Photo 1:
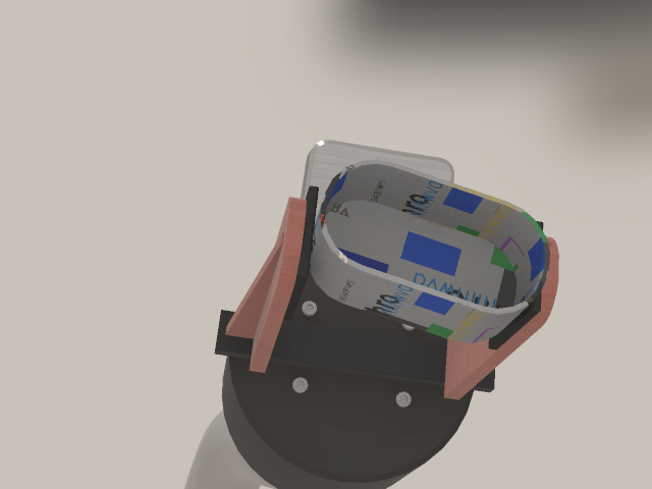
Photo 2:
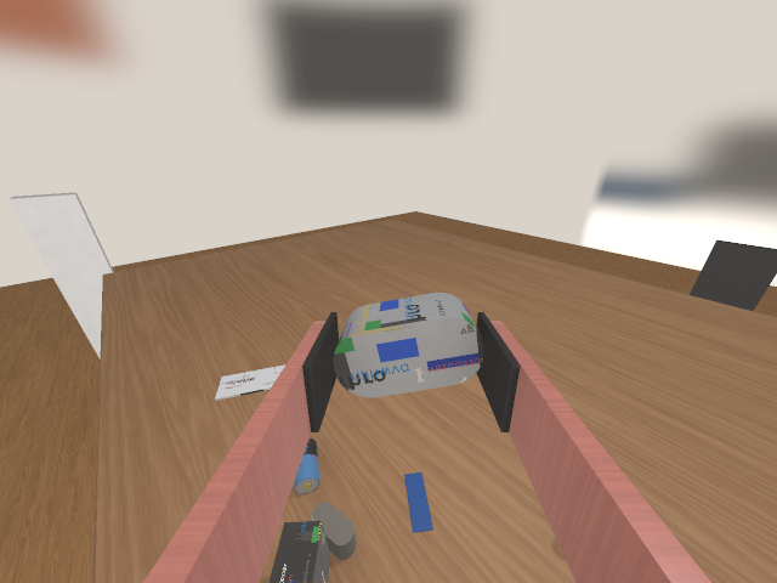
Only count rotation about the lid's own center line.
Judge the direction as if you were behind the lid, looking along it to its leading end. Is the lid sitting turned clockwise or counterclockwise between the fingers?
counterclockwise
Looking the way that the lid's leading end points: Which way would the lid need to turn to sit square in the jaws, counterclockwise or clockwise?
clockwise
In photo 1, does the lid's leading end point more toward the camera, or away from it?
toward
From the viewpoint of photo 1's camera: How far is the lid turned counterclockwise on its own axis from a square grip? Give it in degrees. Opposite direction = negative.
-11
